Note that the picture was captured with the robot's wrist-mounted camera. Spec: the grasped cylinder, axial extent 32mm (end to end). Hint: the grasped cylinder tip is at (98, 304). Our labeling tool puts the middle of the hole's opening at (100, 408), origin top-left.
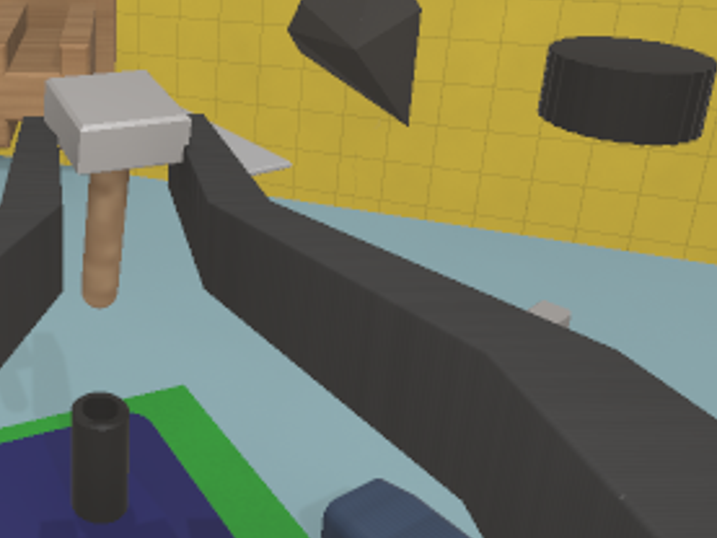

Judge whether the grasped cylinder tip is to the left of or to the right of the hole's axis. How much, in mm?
left, 0.4 mm

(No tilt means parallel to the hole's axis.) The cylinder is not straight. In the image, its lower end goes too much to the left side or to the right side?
left

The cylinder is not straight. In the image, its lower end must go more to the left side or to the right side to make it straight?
right

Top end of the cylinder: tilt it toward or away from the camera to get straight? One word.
away

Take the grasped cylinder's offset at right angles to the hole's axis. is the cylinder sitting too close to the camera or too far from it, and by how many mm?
too far from the camera, 3.3 mm

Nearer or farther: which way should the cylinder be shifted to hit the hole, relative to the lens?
Nearer
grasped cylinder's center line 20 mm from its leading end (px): (108, 180)
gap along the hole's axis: 14.7 mm
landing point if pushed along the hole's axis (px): (97, 393)
